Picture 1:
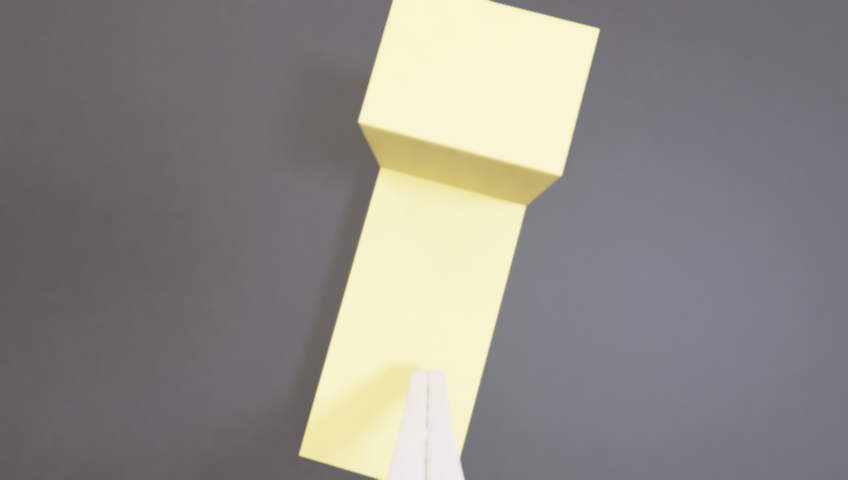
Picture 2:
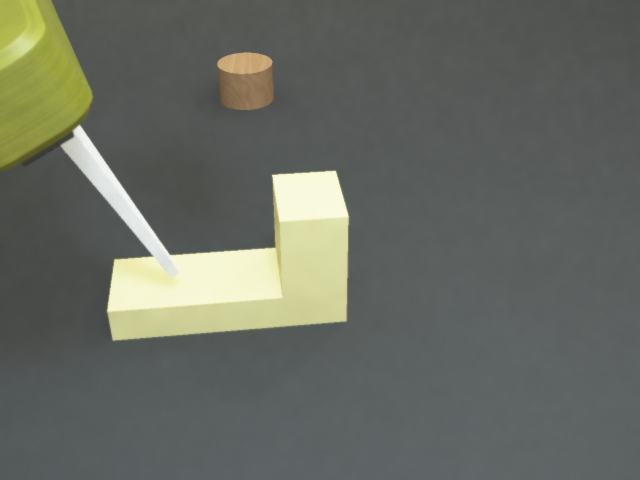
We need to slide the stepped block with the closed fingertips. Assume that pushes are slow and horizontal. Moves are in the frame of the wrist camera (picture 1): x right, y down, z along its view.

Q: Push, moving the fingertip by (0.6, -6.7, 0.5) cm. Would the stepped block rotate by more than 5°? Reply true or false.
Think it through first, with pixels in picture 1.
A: The push goes from (428, 376) to (452, 114).
In picture 1, it goes mostly up.
The center of mass is at (444, 215).
The push's line passes through the center of mass.
Pushing up, through the center of mass, slides it with almost no turn.
Answer: false
